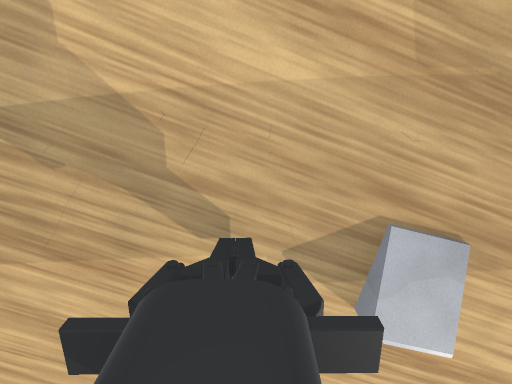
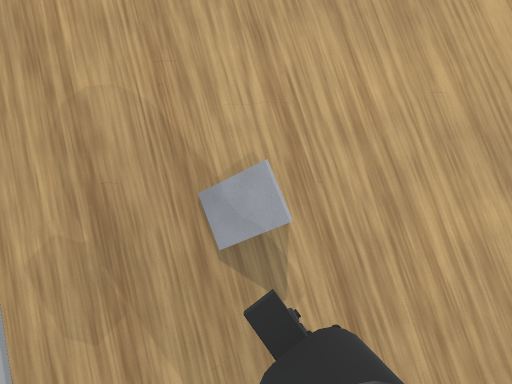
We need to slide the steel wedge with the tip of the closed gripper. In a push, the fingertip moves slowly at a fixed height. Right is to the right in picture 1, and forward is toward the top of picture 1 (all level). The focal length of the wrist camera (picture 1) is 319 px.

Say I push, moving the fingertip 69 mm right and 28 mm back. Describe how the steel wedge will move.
It slides, and turns counterclockwise by about 20° (seen from above).
